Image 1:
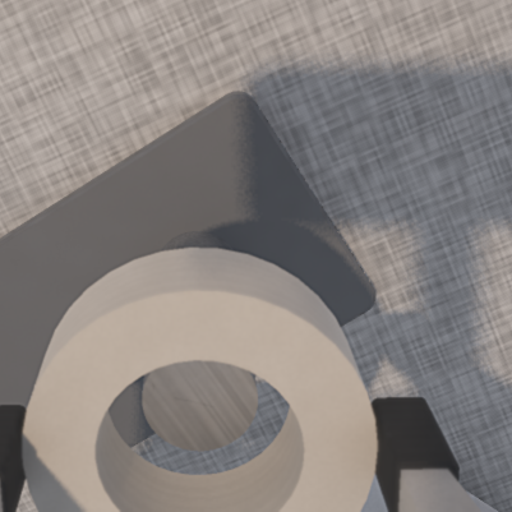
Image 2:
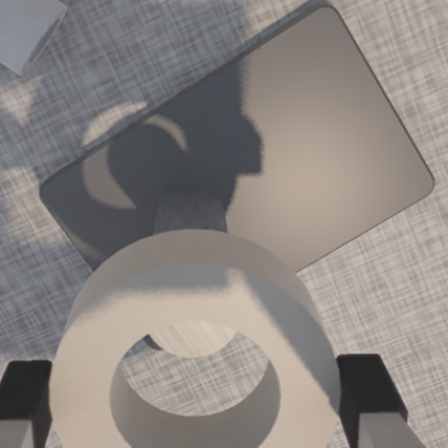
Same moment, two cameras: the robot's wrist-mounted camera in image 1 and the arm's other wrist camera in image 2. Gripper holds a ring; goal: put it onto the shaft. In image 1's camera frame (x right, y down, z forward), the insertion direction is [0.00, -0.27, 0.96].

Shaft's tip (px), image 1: (200,400)
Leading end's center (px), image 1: (198,394)
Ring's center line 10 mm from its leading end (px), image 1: (199,424)
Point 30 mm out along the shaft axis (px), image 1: (202,498)
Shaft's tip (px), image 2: (192,314)
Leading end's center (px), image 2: (194,350)
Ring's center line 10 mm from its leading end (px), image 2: (194,374)
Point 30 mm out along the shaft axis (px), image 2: (193,386)
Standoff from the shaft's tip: 6.9 mm
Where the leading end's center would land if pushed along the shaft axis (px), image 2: (193,334)
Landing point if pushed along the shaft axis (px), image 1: (198,376)
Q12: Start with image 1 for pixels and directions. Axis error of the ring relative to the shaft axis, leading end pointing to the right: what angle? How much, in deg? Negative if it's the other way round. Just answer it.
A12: 0
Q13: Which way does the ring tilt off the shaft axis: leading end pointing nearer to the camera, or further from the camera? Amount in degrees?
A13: 0 deg
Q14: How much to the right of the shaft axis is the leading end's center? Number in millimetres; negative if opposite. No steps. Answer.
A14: -0.2
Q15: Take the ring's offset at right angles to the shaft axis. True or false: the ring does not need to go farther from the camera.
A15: False
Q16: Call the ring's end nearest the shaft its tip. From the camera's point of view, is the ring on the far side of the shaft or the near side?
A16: The near side
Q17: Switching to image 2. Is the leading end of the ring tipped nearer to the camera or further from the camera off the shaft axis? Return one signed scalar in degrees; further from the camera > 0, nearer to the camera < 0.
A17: 0
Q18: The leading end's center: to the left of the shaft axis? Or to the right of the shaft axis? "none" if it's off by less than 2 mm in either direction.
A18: none
